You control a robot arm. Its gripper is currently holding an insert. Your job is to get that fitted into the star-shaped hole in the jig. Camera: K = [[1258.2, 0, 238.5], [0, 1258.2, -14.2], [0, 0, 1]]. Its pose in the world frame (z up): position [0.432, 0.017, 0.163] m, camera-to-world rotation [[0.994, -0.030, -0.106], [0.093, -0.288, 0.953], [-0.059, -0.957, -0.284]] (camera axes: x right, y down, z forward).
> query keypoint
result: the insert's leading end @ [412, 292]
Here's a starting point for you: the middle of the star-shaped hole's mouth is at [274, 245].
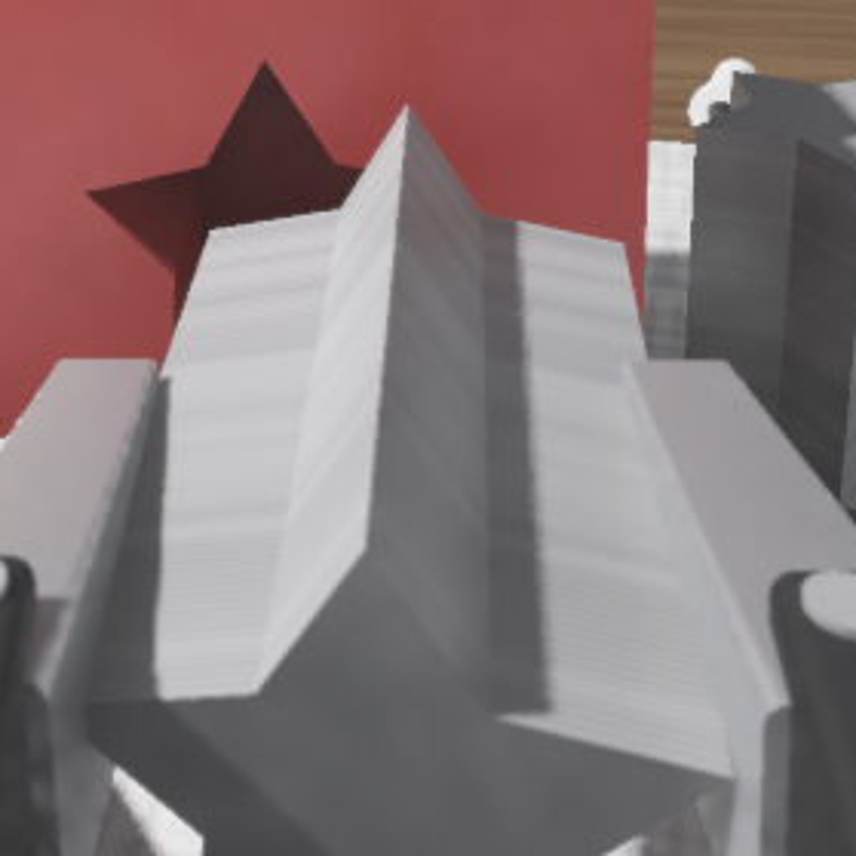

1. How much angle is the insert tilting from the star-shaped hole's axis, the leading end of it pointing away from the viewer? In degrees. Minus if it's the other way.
-5
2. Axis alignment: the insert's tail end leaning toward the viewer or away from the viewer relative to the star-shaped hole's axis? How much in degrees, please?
away, 5°
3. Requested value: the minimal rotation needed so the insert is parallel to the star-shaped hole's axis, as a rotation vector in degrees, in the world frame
[-4, 0, 5]
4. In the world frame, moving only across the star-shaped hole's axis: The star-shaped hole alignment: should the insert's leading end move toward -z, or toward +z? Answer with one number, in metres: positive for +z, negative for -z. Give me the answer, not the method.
-0.001
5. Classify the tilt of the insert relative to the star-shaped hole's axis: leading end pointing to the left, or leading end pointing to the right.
right
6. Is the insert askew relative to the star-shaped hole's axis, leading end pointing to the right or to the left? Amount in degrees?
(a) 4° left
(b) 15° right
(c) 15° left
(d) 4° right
d
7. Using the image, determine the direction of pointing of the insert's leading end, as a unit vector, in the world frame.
[0.08, 0.99, 0.08]
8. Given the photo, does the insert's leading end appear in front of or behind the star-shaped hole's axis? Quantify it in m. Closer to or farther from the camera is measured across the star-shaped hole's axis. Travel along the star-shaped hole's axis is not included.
in front, 0.002 m
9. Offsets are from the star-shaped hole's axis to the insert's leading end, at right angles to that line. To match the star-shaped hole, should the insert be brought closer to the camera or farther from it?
Farther
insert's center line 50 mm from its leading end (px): [376, 804]
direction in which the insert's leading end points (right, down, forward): [0.17, -0.36, 0.92]
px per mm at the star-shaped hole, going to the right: 9.7
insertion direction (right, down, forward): [0.09, -0.29, 0.95]
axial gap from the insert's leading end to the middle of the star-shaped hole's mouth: 0.011 m
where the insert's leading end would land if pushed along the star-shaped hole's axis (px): [408, 235]
